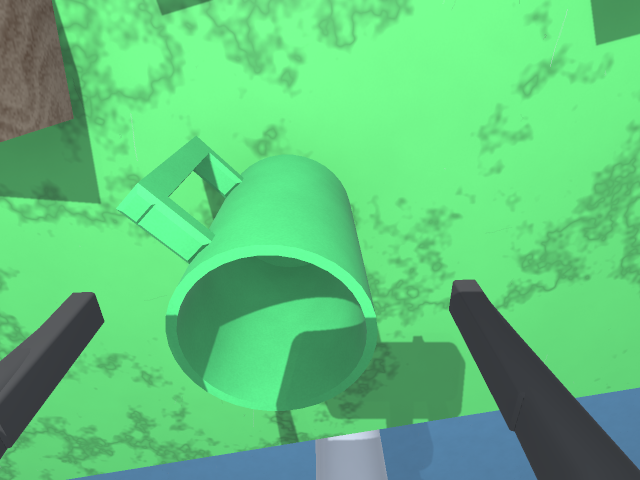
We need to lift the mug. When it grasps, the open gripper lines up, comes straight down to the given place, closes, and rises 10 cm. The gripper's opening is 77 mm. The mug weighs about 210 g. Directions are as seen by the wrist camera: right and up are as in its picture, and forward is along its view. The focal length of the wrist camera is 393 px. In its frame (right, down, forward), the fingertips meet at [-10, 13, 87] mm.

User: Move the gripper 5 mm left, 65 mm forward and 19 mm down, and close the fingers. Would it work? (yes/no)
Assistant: yes

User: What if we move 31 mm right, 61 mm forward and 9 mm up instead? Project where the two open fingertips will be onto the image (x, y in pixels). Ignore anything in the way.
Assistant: [273, 256] and [478, 249]

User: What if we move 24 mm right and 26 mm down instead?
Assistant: [209, 422] and [557, 410]
